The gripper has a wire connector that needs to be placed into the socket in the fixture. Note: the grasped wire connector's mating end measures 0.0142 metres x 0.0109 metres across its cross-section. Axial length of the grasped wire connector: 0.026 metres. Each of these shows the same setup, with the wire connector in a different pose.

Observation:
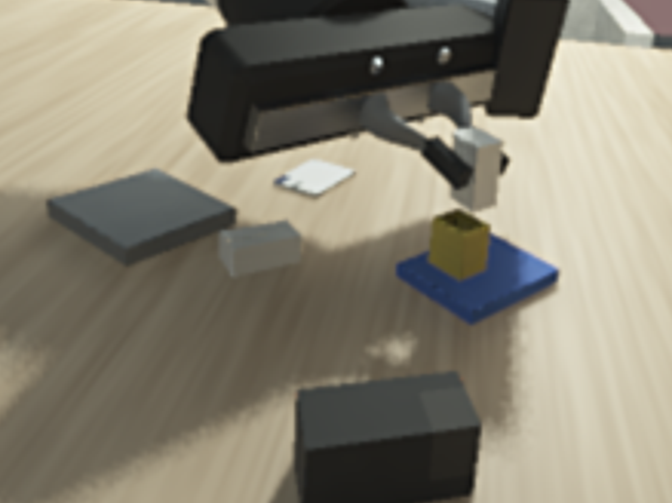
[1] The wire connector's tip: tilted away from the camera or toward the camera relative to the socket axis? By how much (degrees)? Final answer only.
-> away, 2°
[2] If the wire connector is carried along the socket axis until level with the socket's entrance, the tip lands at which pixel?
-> [471, 218]
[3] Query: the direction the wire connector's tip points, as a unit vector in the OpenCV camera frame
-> [-0.06, 0.95, 0.31]

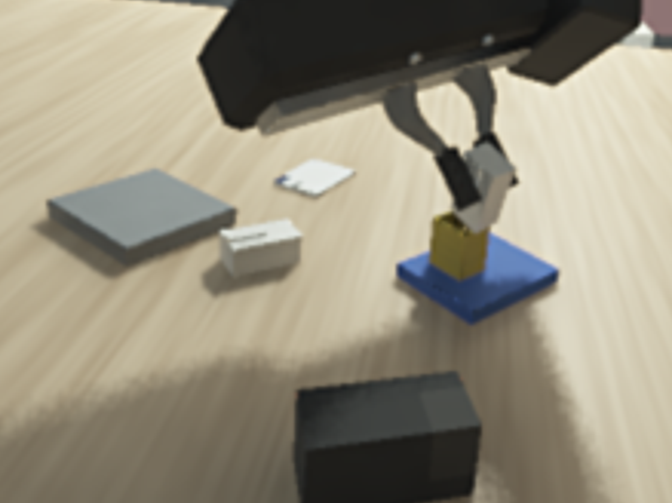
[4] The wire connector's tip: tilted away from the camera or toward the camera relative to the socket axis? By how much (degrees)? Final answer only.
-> away, 14°
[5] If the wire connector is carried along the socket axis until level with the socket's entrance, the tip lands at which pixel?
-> [472, 226]
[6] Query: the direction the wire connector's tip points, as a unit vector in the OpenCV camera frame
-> [-0.22, 0.83, 0.51]

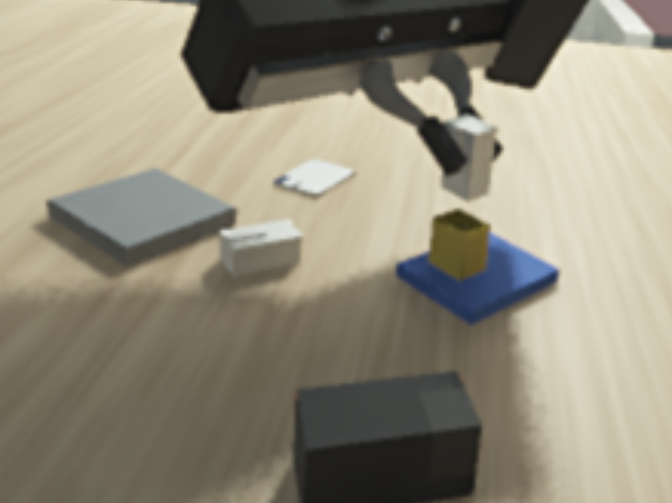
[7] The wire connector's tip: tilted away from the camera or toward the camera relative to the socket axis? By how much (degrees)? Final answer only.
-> 0°
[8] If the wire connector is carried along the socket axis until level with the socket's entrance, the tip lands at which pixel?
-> [461, 220]
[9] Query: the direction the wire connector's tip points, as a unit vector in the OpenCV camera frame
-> [-0.09, 0.96, 0.28]

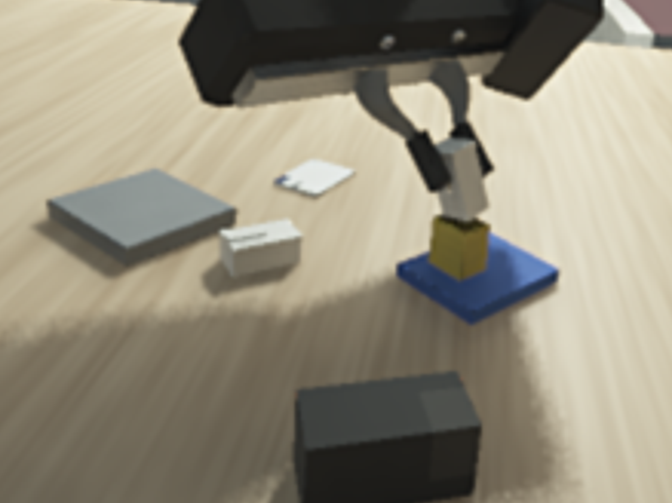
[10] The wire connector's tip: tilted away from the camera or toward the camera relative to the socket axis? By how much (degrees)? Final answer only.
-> toward, 1°
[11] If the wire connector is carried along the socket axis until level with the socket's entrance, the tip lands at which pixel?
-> [465, 222]
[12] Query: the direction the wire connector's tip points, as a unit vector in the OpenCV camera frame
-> [0.24, 0.94, 0.24]

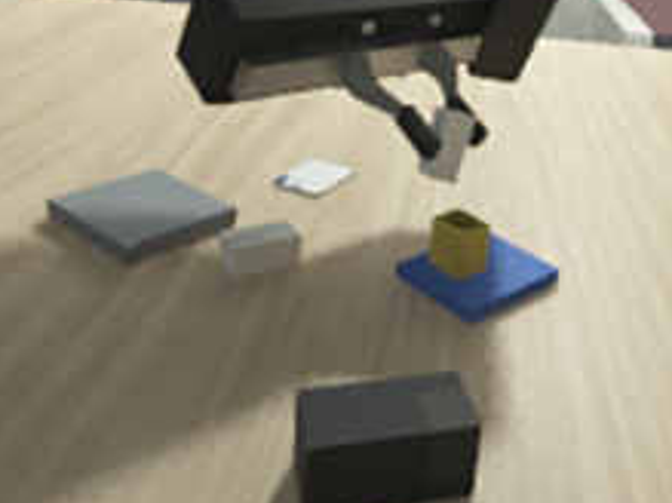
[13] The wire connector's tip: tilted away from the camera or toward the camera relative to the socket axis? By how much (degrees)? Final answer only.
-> toward, 19°
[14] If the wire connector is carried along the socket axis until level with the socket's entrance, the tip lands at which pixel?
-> [433, 205]
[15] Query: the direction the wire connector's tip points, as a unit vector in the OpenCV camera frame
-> [-0.29, 0.96, -0.04]

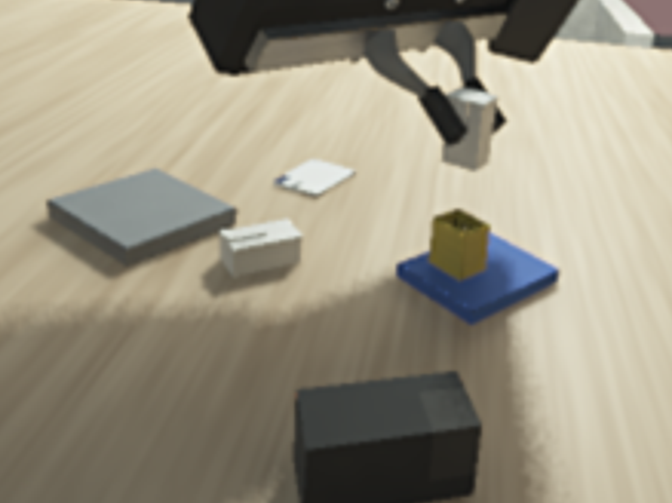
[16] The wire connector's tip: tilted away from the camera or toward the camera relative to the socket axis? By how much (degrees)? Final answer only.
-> 0°
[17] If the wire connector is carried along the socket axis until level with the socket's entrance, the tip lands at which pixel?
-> [460, 213]
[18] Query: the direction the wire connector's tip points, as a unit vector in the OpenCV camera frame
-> [-0.09, 0.96, 0.28]

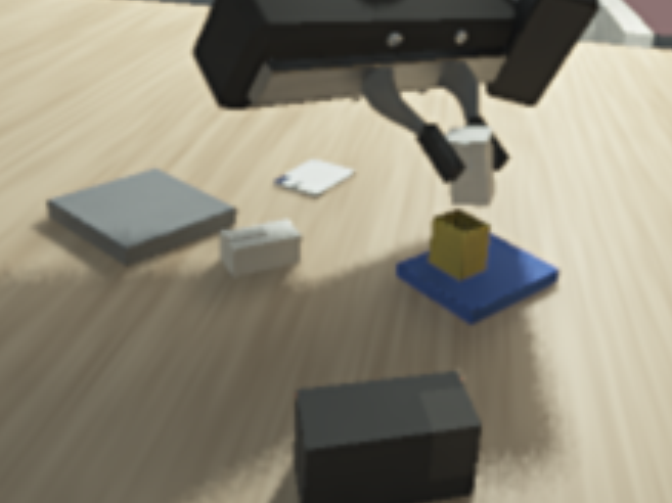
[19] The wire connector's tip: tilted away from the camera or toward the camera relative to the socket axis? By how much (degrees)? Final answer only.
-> away, 4°
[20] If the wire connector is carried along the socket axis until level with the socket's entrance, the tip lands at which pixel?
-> [471, 217]
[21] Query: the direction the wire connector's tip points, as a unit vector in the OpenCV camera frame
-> [0.09, 0.94, 0.34]

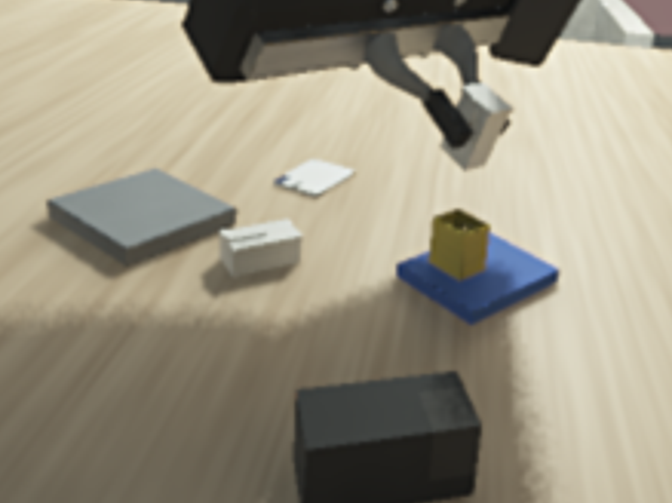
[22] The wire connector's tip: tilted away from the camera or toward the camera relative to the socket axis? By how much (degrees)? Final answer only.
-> away, 11°
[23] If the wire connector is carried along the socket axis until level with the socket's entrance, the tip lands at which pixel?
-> [455, 219]
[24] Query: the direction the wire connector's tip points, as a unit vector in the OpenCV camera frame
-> [-0.34, 0.83, 0.45]
